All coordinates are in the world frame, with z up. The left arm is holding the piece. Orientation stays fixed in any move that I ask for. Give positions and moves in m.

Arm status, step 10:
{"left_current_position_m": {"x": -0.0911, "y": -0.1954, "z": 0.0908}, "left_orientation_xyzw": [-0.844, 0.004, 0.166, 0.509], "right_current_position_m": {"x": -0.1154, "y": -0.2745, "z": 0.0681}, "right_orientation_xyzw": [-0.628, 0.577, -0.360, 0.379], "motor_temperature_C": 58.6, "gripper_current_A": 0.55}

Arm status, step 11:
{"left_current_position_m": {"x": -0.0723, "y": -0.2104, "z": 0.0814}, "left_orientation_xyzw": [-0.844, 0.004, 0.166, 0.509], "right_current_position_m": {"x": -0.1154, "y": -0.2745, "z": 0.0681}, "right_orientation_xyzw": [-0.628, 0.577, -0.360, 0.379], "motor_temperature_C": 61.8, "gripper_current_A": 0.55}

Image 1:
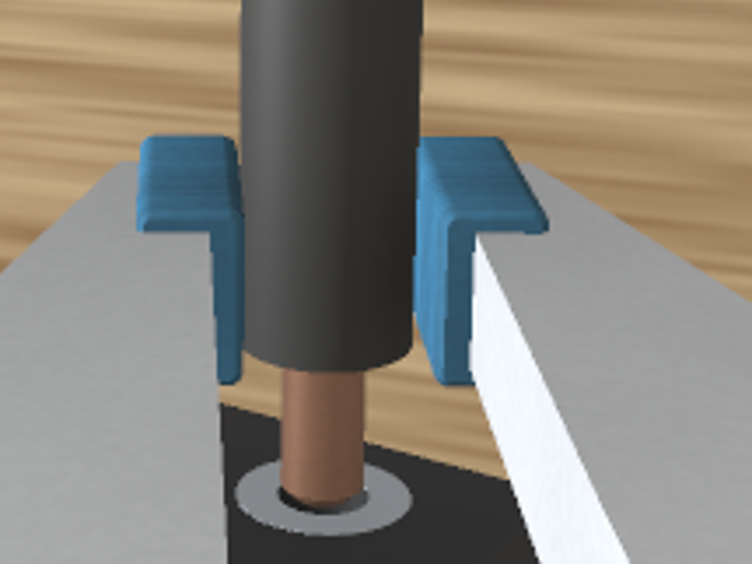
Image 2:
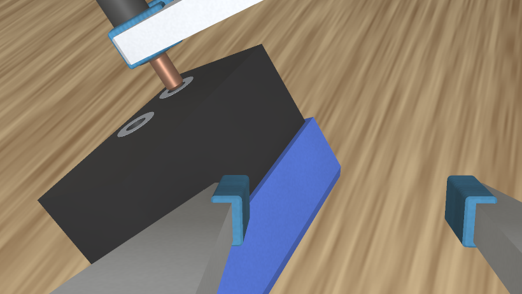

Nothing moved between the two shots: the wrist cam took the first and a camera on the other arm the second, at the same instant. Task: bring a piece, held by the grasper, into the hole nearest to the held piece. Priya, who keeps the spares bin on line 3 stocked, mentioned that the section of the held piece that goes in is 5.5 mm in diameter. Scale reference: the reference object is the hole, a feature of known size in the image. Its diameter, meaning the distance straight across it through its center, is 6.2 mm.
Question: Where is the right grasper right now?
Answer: {"x": -0.1154, "y": -0.2745, "z": 0.0681}
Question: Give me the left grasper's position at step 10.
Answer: {"x": -0.0911, "y": -0.1954, "z": 0.0908}
